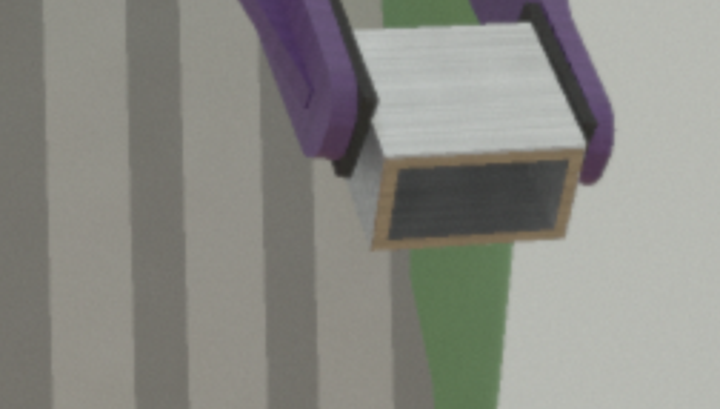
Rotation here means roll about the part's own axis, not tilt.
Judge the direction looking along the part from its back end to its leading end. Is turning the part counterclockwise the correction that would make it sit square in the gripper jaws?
yes
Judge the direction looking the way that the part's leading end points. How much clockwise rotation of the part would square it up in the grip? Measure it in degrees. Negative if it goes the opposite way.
-11
